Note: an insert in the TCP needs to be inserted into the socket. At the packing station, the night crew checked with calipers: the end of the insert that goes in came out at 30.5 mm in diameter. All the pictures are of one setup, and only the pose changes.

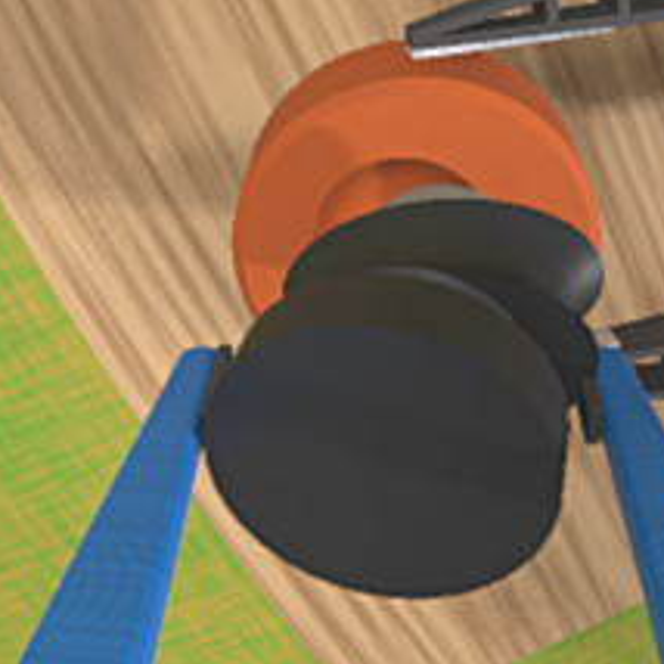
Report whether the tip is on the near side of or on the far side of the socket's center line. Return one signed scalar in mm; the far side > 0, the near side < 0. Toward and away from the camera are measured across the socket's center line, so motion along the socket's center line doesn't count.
-2.6
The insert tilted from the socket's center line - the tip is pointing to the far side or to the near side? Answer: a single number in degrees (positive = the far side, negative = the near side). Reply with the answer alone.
-1
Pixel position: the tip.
(448, 255)
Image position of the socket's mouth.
(402, 239)
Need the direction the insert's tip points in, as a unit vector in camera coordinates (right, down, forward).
[0.21, -0.37, 0.91]
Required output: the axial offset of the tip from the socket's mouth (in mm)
12.4

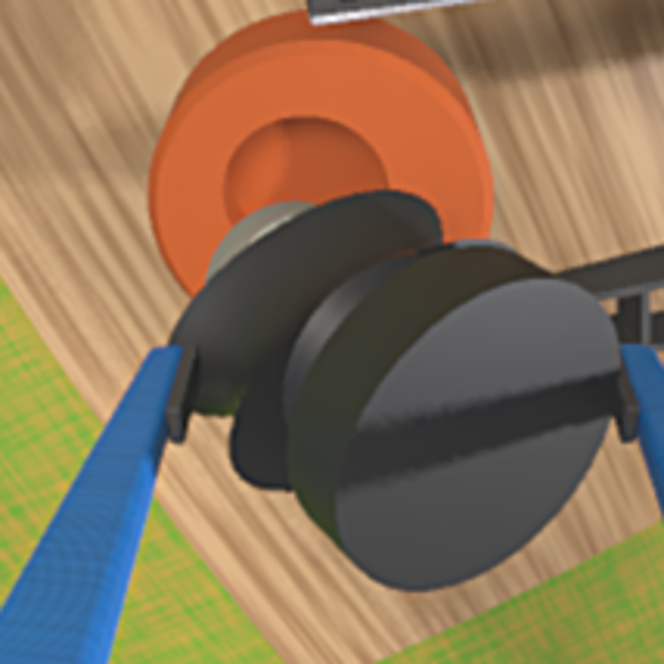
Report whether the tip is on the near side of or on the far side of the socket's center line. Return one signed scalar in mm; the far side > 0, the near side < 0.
1.6
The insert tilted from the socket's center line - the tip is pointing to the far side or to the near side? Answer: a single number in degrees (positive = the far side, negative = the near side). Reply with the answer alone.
6
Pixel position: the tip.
(276, 277)
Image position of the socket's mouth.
(305, 194)
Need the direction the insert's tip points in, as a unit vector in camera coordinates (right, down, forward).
[-0.56, -0.25, 0.79]
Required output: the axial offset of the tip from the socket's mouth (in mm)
32.8

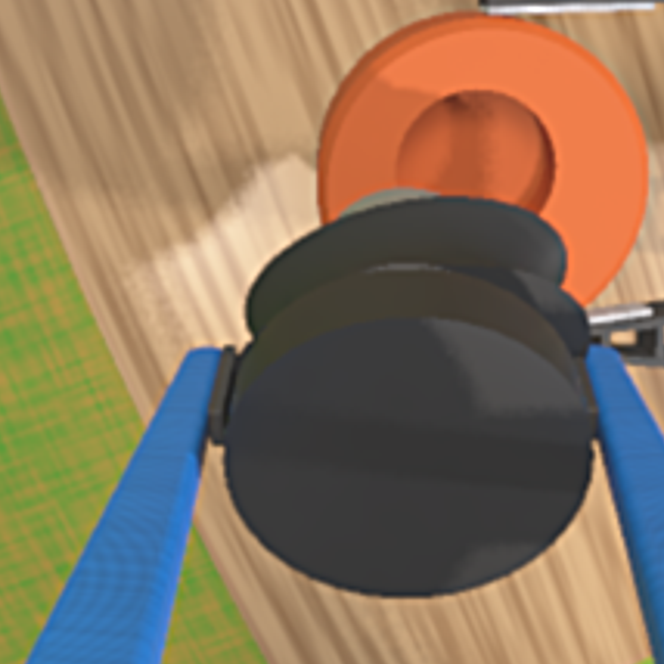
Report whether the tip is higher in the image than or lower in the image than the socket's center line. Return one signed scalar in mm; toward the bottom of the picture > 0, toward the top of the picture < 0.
9.4
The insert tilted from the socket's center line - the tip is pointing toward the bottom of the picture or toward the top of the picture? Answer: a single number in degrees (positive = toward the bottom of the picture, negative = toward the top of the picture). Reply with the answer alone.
-12
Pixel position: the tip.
(403, 259)
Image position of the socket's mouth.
(476, 169)
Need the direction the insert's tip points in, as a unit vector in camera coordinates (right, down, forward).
[0.00, -0.34, 0.94]
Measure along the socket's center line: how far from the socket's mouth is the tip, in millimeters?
Can't tell exactly when looking along the axis: roughly 30 to 53 mm. A look from the side would settle it.

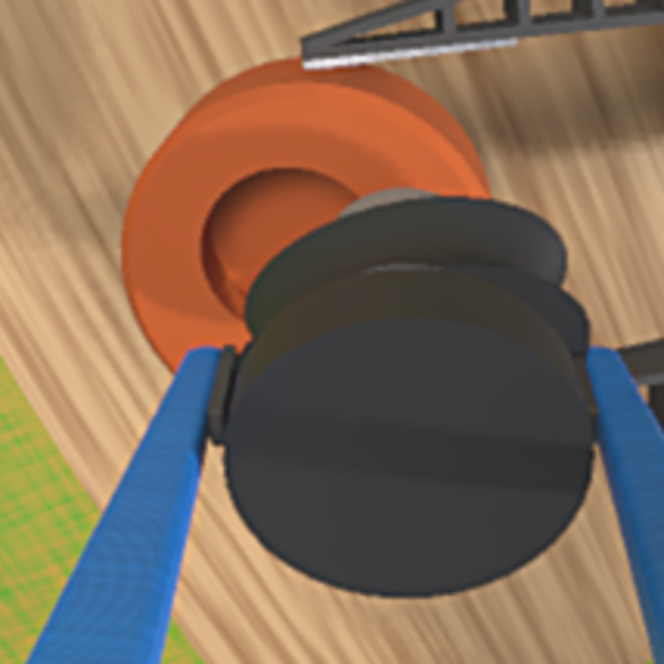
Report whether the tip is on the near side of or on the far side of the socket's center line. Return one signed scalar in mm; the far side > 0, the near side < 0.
-3.9
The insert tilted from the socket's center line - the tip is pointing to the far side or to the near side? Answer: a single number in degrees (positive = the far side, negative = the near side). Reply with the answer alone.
-6
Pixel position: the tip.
(403, 259)
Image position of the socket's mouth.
(291, 255)
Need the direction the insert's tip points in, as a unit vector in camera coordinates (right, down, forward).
[0.00, -0.34, 0.94]
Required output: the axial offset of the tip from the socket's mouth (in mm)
2.8

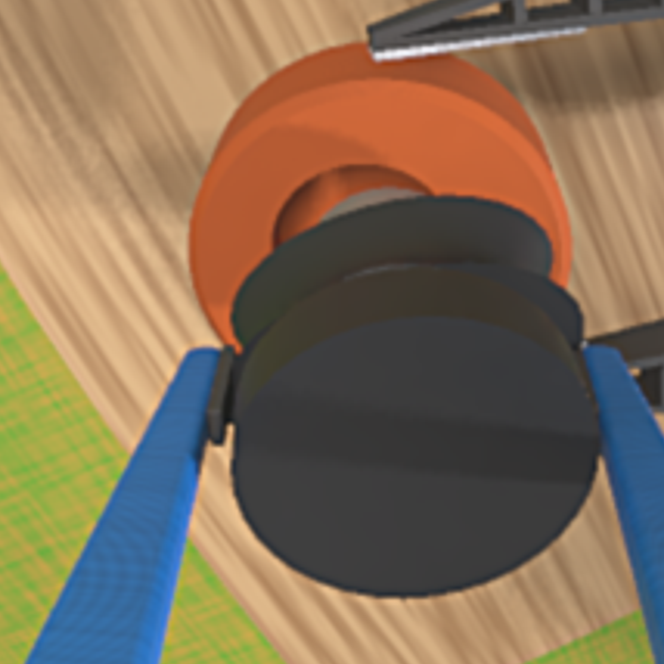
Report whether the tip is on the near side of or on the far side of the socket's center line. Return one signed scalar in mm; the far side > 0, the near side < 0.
0.1
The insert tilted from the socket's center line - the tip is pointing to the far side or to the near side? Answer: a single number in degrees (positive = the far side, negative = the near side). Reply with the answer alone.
0
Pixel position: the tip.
(386, 260)
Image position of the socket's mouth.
(363, 249)
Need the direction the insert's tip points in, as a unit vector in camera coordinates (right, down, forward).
[-0.07, -0.34, 0.94]
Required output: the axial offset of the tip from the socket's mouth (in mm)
3.9

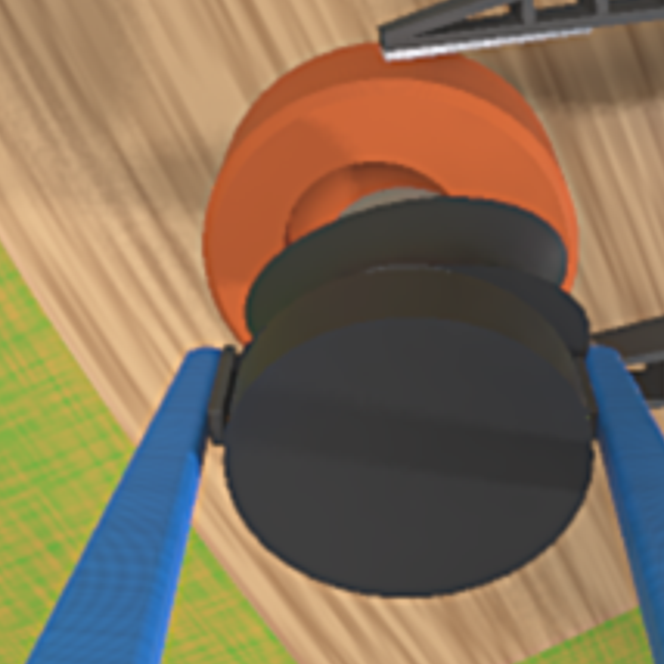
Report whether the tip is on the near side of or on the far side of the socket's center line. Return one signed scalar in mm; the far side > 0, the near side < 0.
-1.0
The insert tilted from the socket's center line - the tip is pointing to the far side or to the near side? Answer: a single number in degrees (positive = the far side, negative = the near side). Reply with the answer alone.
0
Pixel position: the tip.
(403, 259)
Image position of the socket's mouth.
(375, 245)
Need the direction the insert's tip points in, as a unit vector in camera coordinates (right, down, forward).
[0.00, -0.34, 0.94]
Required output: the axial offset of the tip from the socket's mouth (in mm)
7.6

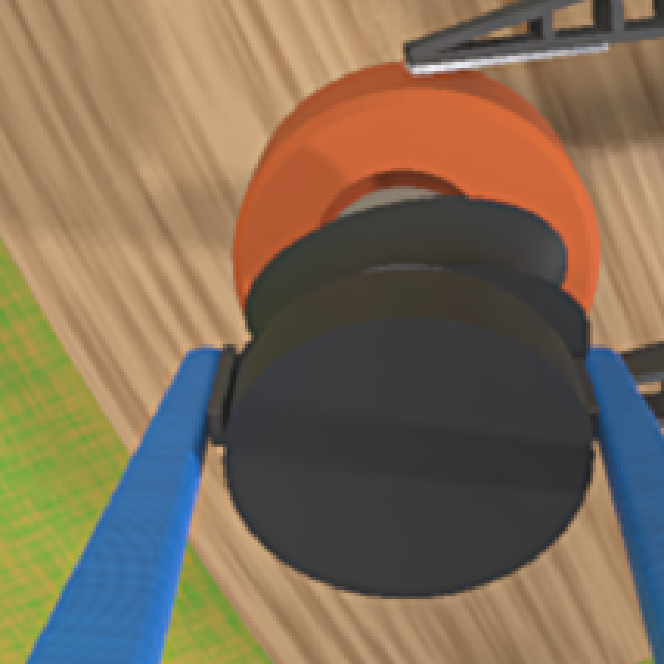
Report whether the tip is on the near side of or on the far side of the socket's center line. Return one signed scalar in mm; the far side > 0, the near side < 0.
-3.8
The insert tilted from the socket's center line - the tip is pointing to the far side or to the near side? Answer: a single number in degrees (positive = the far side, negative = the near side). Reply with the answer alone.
-5
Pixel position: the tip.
(403, 259)
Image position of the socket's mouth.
(402, 253)
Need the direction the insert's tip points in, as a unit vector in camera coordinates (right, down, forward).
[0.00, -0.34, 0.94]
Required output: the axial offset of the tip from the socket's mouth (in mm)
11.7

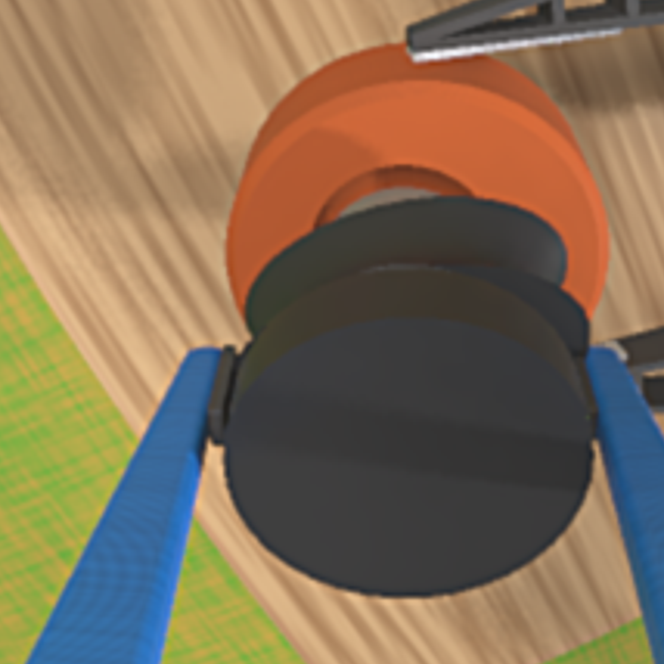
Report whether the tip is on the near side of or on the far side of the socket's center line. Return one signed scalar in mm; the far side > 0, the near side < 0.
0.0
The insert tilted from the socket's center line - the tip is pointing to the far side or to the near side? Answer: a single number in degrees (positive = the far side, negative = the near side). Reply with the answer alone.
0
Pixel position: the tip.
(403, 259)
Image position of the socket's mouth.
(403, 250)
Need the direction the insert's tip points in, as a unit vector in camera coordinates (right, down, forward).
[0.00, -0.34, 0.94]
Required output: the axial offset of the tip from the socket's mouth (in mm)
3.7
